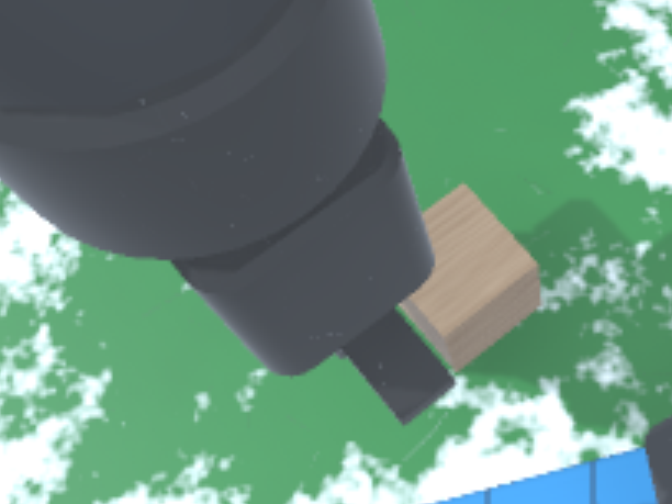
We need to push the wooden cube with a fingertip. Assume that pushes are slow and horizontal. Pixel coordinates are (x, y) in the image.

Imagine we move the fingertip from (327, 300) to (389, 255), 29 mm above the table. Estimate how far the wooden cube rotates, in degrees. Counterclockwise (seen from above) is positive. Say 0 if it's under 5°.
-11
